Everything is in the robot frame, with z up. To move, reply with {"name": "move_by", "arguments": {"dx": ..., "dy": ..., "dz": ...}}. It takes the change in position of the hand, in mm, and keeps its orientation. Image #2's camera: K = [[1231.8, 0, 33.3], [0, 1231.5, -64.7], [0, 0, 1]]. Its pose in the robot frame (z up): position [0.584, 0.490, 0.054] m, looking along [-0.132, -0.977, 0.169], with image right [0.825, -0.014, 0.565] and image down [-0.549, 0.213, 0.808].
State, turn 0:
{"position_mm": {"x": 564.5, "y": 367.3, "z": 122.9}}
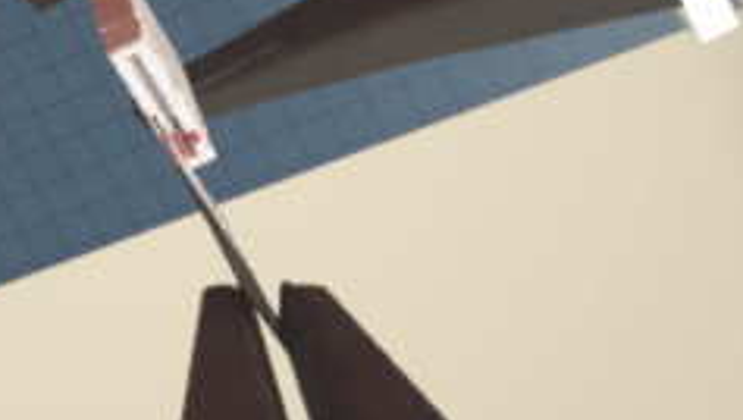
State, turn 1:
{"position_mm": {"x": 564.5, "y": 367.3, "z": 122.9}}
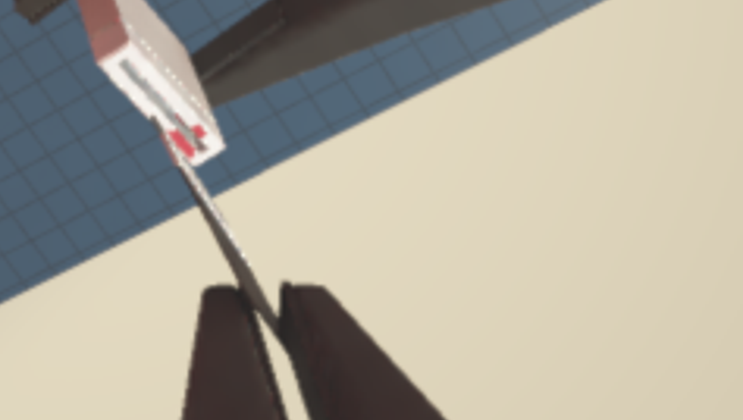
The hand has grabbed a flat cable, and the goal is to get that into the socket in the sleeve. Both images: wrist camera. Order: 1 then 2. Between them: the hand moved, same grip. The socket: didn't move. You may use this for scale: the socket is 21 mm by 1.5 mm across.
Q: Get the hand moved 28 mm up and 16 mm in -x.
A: {"name": "move_by", "arguments": {"dx": -16.0, "dy": 0.0, "dz": 28.0}}
